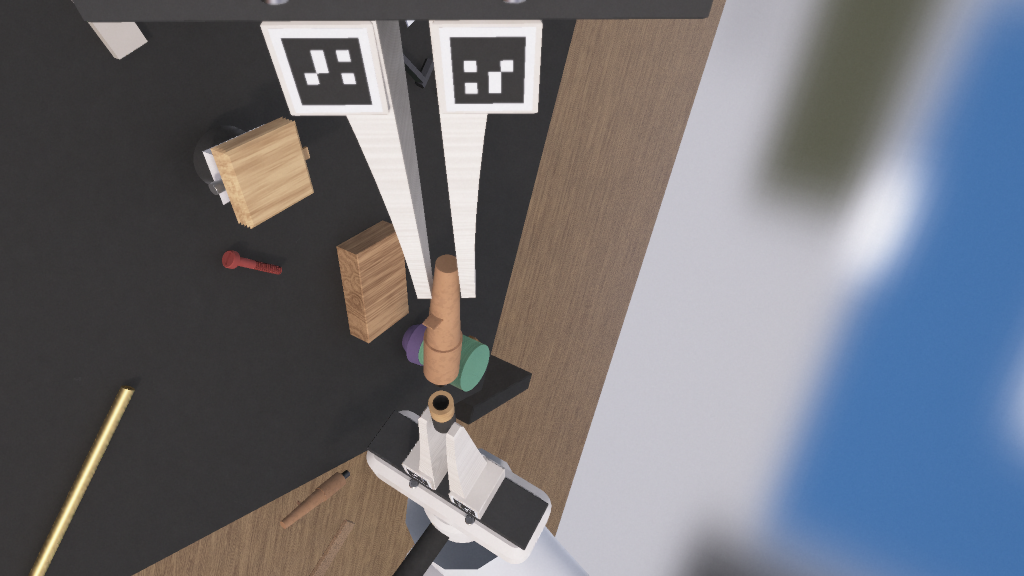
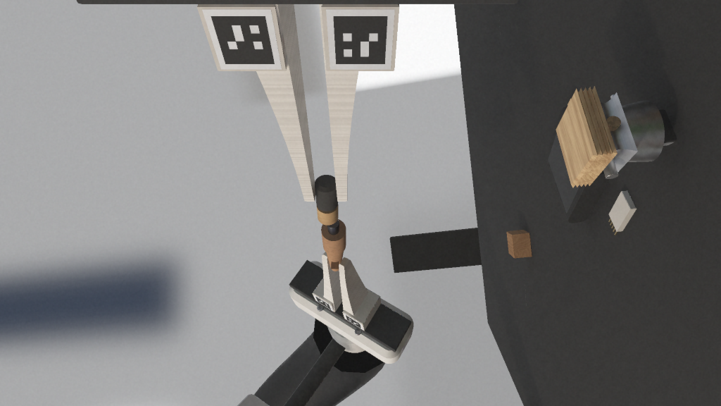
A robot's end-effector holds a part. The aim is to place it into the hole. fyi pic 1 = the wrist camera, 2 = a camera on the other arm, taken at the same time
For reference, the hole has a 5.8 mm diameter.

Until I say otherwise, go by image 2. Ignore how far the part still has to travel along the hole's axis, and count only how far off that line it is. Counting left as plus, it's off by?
-2 mm

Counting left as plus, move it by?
2 mm

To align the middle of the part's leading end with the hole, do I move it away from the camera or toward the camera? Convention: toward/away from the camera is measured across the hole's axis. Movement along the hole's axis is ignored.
Toward

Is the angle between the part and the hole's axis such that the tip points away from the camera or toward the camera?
Toward

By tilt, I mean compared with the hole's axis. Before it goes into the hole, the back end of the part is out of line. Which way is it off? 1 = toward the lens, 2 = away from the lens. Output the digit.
2
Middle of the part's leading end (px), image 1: [440, 380]
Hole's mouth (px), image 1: [440, 402]
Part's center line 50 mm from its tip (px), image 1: [446, 291]
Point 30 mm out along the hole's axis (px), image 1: [434, 370]
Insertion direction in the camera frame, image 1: [-0.04, 0.51, 0.86]
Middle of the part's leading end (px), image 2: [333, 222]
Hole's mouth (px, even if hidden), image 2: [328, 216]
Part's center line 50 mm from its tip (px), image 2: [335, 259]
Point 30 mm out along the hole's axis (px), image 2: [329, 251]
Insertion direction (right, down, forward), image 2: [0.03, -0.60, -0.80]
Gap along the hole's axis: 11 mm
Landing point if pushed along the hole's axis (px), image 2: [332, 209]
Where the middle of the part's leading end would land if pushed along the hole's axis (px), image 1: [442, 391]
